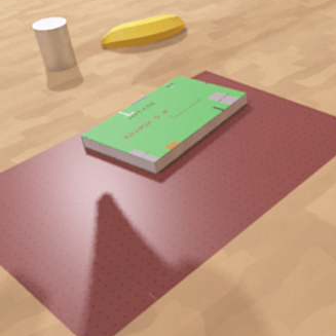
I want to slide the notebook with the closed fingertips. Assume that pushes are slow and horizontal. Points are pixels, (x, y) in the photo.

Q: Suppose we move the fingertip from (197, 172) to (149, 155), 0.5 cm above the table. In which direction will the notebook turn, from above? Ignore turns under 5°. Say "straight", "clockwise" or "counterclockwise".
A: clockwise
